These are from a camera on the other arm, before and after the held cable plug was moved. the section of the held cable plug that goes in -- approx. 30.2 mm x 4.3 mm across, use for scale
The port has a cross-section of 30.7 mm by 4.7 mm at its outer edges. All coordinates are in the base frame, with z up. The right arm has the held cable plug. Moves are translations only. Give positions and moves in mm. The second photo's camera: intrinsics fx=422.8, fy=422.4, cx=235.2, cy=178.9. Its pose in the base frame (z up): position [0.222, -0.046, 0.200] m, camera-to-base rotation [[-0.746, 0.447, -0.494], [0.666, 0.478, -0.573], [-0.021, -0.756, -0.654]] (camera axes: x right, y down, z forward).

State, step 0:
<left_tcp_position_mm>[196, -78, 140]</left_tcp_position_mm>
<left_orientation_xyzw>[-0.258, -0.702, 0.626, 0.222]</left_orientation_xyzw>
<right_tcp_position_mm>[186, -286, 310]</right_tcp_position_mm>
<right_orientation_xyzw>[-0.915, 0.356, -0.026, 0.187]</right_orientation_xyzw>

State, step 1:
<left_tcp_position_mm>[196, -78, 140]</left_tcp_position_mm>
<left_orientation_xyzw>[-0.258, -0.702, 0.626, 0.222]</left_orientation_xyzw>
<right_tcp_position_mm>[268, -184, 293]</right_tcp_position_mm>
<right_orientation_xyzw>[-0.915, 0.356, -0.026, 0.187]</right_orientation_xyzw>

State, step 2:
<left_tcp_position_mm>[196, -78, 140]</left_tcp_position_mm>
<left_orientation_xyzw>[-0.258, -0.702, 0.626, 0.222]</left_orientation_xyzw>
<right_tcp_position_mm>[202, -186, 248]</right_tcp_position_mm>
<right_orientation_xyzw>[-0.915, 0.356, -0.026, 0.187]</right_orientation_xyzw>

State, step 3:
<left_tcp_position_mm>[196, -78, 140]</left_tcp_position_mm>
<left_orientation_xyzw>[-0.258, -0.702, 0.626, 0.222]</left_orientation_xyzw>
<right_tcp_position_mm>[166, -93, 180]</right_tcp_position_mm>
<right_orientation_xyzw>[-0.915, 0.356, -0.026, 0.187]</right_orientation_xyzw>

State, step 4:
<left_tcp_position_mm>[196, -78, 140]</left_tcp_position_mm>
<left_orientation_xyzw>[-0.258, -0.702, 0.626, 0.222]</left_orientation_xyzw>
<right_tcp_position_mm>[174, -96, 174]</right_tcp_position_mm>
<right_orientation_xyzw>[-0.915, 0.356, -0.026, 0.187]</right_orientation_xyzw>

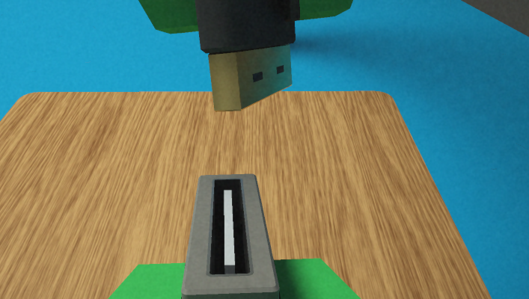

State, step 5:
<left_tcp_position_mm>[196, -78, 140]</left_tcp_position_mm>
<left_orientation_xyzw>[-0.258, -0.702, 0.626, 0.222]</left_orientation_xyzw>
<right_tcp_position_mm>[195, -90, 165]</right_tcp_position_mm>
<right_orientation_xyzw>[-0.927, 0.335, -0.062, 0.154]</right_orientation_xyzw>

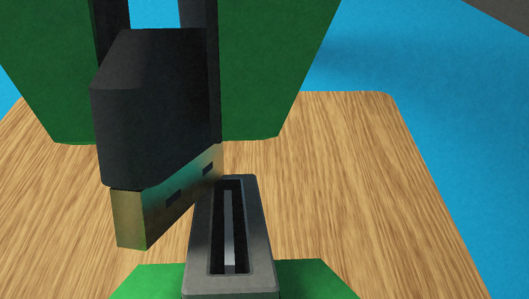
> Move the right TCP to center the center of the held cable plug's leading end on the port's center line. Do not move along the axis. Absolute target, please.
[192, -83, 166]
